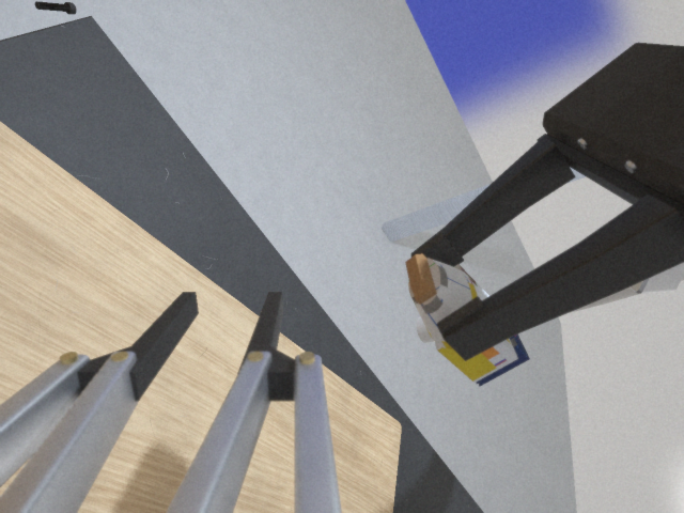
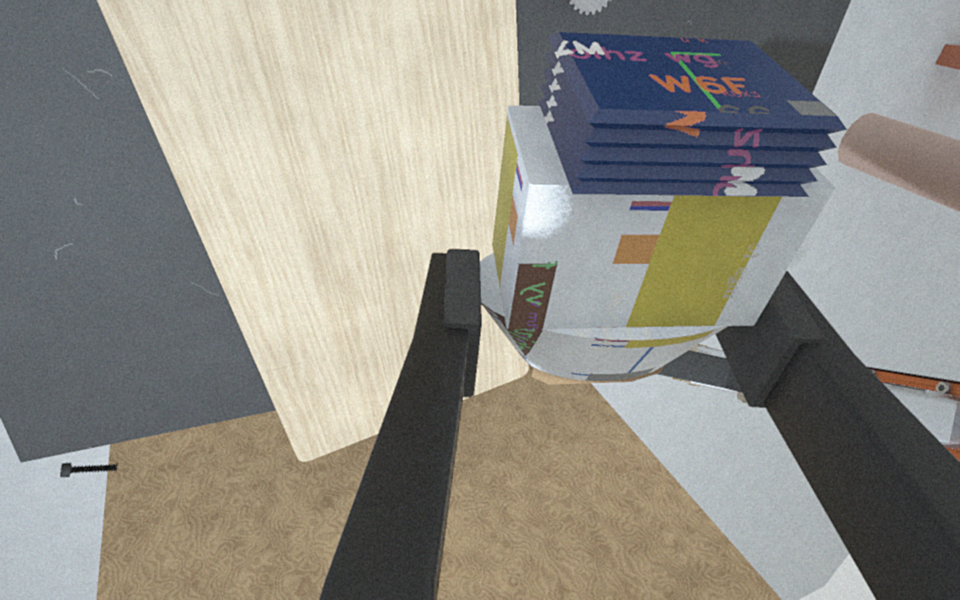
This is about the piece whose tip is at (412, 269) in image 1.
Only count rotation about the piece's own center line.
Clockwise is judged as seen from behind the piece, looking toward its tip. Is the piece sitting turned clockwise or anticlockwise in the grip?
Anticlockwise
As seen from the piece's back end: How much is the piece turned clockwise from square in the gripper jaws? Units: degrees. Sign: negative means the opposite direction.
-5
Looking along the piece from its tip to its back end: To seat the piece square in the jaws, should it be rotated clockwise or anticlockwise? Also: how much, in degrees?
Anticlockwise, 5°
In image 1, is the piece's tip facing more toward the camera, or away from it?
Toward
